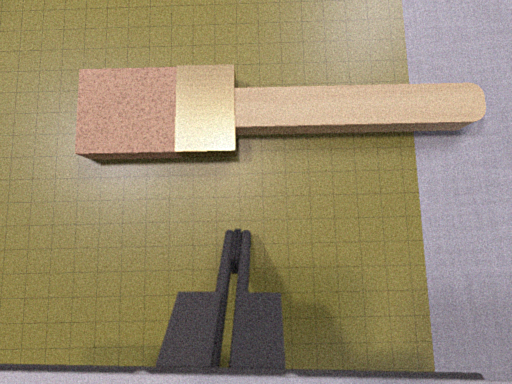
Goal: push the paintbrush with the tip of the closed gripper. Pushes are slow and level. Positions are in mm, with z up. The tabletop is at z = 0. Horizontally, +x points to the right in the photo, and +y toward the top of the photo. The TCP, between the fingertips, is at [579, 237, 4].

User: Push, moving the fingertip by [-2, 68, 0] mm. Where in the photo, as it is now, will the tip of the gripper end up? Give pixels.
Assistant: [234, 91]

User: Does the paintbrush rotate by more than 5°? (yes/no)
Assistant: yes
